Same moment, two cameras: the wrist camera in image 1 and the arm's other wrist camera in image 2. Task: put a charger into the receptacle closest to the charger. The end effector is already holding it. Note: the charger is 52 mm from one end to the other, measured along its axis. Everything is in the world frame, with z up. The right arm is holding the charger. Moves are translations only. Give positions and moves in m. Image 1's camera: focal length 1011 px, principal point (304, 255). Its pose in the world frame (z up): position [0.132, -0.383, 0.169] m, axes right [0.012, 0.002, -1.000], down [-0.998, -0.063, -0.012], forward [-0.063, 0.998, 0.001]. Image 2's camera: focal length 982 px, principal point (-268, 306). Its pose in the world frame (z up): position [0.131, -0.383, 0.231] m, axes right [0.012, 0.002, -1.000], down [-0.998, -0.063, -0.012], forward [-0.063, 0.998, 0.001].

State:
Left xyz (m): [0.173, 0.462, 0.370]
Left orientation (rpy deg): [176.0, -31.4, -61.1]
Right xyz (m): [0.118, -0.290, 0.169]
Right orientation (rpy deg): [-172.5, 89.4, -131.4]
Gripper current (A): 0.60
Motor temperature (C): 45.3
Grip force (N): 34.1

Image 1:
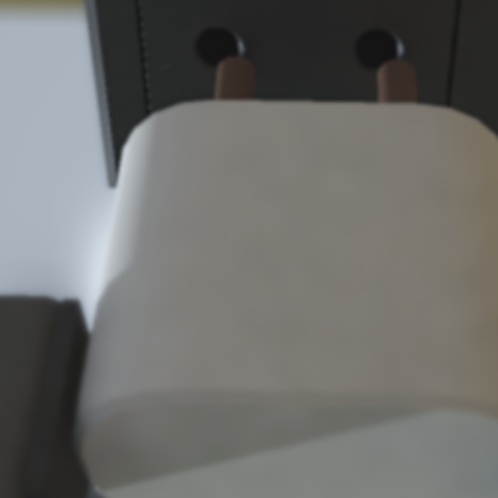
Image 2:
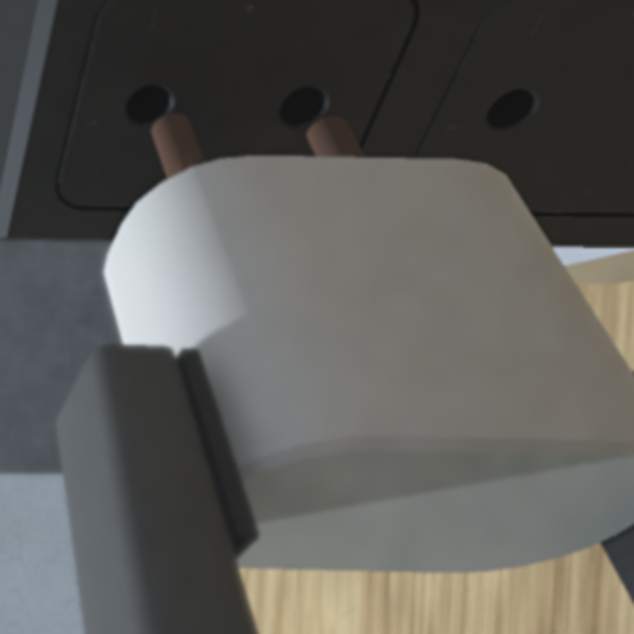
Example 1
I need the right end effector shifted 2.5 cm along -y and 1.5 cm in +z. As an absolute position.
[0.118, -0.315, 0.184]
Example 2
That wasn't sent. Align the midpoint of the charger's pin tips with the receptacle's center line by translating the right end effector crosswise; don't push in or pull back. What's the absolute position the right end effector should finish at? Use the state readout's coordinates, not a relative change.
[0.119, -0.291, 0.171]
